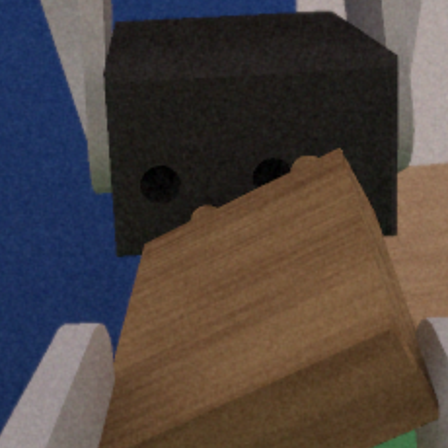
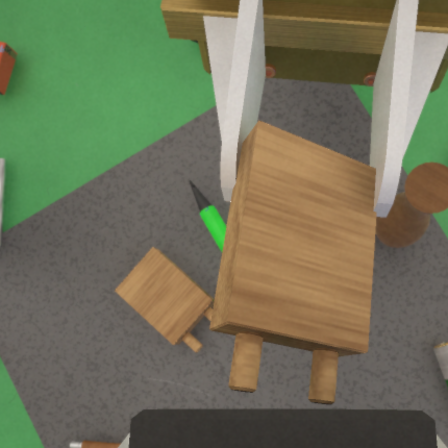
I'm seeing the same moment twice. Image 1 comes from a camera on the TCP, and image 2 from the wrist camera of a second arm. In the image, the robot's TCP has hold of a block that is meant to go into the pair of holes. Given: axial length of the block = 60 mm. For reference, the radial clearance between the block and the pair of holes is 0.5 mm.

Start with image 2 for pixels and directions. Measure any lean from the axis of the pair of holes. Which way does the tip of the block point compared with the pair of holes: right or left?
Left
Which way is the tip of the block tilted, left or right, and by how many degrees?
Left, 6.9 degrees
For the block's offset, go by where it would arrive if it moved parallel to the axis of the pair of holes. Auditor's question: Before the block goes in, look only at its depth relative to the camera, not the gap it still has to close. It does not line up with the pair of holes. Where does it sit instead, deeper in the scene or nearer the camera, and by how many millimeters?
Deeper in the scene, 1.9 mm
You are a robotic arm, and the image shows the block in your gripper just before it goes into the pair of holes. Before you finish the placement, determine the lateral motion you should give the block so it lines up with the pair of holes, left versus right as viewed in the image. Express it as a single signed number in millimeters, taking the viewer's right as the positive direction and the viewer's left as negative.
+6.8 mm
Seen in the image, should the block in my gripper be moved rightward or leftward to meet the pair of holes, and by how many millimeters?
Rightward, 6.8 mm
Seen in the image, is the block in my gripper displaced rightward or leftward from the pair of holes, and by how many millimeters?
Leftward, 6.8 mm
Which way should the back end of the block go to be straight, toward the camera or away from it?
Toward the camera, by 2.2°.
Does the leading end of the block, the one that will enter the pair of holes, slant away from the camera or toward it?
toward
